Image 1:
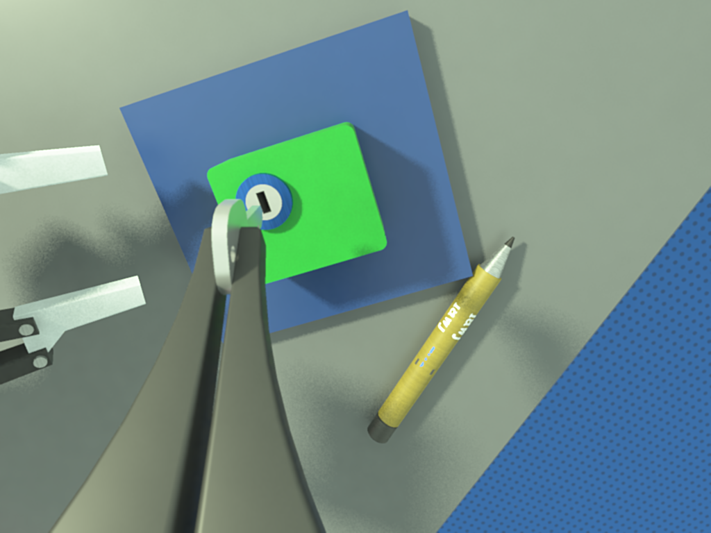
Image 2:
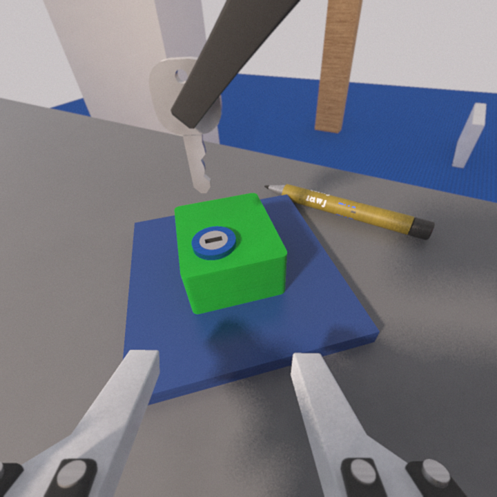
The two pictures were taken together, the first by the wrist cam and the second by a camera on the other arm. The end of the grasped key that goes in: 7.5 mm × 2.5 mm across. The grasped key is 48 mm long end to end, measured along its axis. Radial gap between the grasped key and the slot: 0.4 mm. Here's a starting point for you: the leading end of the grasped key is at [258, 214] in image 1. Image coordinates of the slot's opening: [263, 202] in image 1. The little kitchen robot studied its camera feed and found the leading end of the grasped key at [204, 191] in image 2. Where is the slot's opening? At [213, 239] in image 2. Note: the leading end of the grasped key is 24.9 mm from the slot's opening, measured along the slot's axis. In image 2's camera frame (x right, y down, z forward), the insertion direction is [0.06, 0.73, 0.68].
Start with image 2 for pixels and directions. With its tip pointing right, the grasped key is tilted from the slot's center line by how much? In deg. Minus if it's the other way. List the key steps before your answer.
Tip at [204, 191]
30 mm back along its center line: [190, 118]
If it were straight, that would be at [190, 118]
The difference has a component of 0.0 px right
At about 2.85 px/mm, that's 0.0 / 2.85 = 0.0 mm
Its tail end leans asin(0.0 / 30) = 0° that way
Answer: 0
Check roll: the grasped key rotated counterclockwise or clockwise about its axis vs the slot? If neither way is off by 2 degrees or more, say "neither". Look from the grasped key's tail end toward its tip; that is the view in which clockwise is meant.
clockwise
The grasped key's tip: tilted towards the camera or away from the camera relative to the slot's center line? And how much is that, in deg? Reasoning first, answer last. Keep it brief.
If it were straight, the grasped key would be seen about 60° from end-on
It's seen about 60° from end-on
Its tail end leans 60 - 60 = 0°
Answer: 0 degrees
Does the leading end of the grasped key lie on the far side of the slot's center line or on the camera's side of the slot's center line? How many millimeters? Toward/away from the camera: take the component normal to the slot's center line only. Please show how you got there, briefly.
Image 2: tip at [204, 191], slot at [213, 239]
Image 1: tip at [258, 214], slot at [263, 202]
Let g be the gap along the axis, d the offset away from image 2's camera, and s the offset to the right in image 2
s ≈ -0.2 mm
In image 2 it looks 20.9 mm out along the axis: 0.77 g + 0.64 d = 20.9
In image 1 it looks 4.1 mm out along the axis: 0.27 g - 0.82 d + 0.51 s = 4.1
Solving: g = 24.7 mm, d = 3.0 mm
Answer: 3.0 mm to the far side
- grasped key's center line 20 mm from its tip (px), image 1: [245, 230]
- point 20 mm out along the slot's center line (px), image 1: [253, 214]
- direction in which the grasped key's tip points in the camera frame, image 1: [0.00, -0.32, 0.95]
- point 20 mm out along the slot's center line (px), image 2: [207, 205]
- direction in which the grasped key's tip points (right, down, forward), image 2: [0.06, 0.73, 0.68]
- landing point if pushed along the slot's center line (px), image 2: [212, 236]
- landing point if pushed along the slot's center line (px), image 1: [271, 200]
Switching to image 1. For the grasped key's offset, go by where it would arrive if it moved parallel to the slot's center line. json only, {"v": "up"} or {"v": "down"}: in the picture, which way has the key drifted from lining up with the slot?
{"v": "up"}
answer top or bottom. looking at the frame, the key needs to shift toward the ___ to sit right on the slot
bottom
